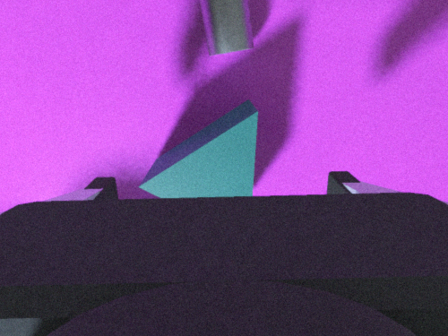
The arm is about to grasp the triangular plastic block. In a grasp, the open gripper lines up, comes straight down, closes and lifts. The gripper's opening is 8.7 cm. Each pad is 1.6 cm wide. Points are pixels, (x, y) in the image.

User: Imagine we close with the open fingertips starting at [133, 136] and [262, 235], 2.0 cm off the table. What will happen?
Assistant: It's held firmly, and lifts cleanly.
